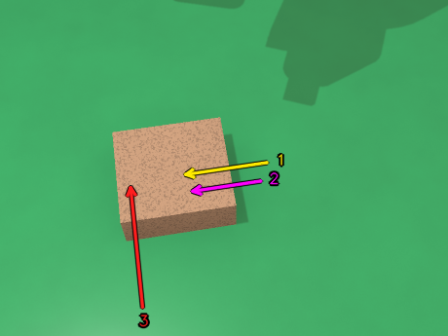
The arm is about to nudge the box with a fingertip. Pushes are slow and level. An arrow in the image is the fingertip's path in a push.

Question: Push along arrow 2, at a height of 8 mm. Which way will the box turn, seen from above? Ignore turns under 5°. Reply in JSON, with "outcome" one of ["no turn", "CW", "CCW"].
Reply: {"outcome": "CW"}

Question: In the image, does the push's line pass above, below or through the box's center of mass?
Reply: Below it

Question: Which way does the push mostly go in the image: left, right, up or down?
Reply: left

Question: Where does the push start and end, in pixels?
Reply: From (260, 181) to (192, 191)
